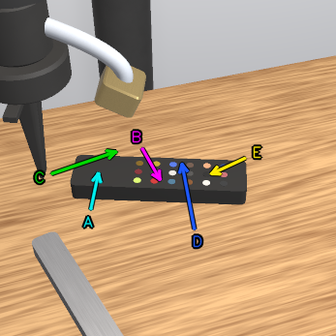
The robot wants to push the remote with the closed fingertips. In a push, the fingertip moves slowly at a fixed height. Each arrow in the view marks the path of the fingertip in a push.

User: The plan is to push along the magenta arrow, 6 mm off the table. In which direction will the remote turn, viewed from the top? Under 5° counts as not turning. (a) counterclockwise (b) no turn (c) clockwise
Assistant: b
